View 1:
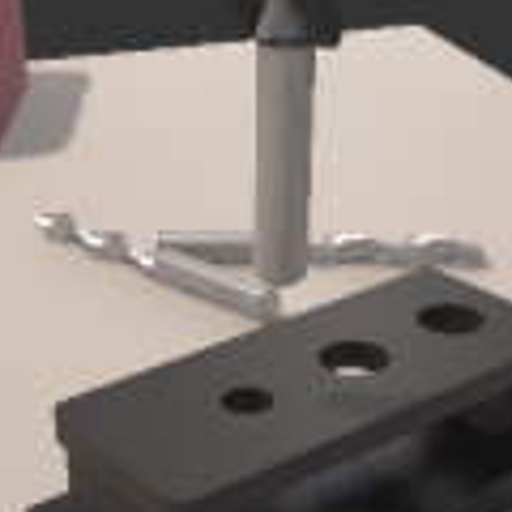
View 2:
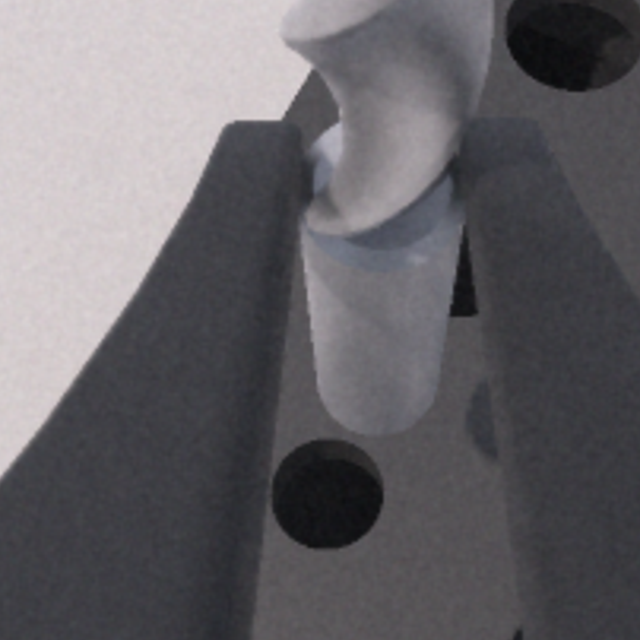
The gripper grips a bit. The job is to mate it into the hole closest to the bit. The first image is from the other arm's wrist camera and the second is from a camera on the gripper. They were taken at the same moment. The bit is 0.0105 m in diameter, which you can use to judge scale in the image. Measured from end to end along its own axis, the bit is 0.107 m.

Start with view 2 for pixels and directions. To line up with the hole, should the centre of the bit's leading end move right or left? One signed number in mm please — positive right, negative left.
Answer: -6

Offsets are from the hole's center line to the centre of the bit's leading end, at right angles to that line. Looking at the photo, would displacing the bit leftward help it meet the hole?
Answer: Yes

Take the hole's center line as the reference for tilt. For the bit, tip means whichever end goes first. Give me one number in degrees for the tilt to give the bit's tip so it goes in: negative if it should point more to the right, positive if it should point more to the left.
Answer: -2°

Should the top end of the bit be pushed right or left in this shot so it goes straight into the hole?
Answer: Left.

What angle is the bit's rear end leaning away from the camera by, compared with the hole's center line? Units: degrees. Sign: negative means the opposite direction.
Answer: -5

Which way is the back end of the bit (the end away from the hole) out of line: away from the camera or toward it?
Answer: Toward it

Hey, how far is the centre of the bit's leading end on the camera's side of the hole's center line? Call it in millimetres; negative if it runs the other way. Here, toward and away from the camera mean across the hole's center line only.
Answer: -1

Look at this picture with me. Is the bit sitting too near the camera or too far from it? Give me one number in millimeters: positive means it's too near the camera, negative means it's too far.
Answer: -1 mm
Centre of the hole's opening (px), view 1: [247, 400]
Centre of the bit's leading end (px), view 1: [280, 276]
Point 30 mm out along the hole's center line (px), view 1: [247, 269]
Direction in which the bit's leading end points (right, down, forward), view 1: [0.03, 0.78, 0.62]
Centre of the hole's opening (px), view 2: [327, 493]
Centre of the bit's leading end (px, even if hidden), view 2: [377, 379]
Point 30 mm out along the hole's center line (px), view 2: [304, 399]
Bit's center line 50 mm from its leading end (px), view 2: [382, 174]
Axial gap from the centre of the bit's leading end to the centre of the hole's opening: 29 mm
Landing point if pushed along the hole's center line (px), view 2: [387, 471]
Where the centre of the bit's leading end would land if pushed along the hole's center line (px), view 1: [278, 401]
